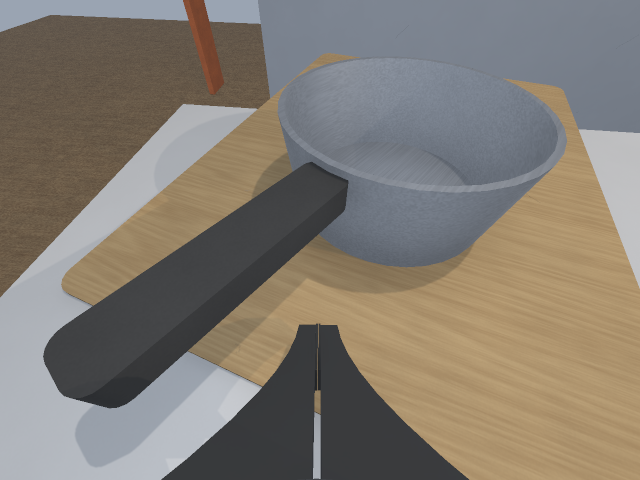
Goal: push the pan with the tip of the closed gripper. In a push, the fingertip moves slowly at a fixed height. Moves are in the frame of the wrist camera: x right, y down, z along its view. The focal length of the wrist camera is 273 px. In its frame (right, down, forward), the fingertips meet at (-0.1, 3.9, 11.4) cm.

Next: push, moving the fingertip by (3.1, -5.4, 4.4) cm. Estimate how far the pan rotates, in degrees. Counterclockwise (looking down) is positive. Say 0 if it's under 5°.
0
